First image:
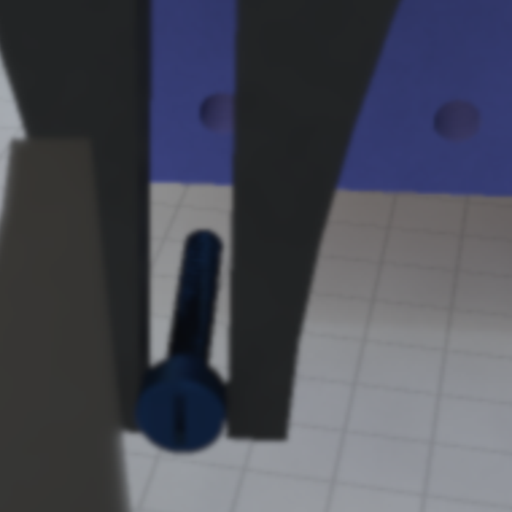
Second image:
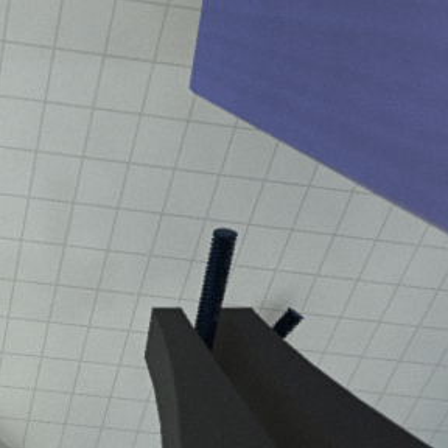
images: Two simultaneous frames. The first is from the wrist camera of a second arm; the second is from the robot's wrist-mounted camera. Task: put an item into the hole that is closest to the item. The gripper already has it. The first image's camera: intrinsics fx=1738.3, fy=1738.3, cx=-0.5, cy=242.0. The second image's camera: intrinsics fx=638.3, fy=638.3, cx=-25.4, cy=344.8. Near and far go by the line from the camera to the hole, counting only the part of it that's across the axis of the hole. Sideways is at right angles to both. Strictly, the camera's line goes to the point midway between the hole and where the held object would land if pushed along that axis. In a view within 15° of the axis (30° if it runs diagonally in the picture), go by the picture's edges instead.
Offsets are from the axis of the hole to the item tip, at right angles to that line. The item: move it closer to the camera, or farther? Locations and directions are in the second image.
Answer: Closer
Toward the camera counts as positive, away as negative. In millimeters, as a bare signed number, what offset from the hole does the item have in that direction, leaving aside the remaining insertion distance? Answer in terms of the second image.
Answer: -4
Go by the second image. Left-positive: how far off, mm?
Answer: 2 mm
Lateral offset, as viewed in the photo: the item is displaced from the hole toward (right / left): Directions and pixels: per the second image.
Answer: Left
